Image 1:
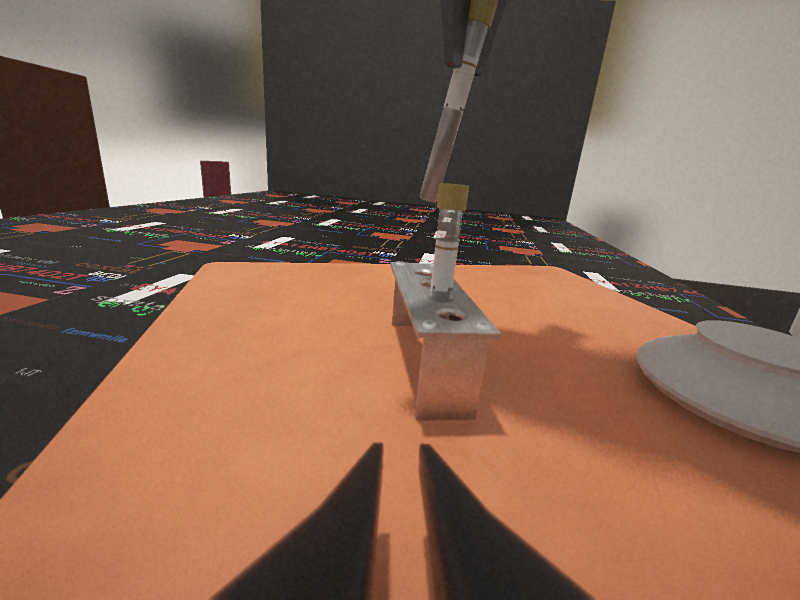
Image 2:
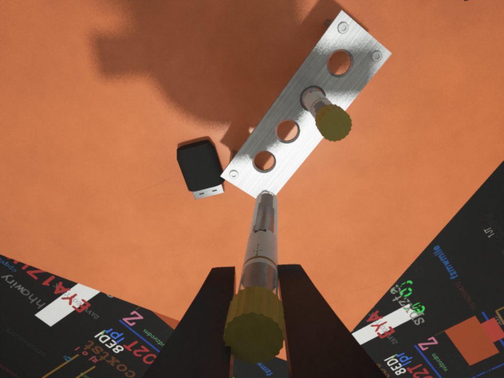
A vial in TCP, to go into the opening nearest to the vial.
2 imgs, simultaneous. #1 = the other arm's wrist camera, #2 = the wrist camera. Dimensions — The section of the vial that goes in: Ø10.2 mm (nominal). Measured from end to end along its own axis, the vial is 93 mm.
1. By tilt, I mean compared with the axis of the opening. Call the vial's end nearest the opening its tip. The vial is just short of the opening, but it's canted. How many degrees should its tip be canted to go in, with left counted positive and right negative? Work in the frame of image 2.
+4°

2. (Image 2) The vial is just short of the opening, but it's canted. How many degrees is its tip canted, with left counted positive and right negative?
-4°

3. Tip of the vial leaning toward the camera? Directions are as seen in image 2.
No

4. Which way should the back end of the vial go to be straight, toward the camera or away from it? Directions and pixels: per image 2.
Away from the camera, by 10°.

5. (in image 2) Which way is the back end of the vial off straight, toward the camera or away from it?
Toward the camera, by 10°.

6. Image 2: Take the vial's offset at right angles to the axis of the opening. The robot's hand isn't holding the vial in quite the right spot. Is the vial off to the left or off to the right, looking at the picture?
It's off to the left.

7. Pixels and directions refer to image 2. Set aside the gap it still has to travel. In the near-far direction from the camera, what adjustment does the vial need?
Move it nearer the camera.
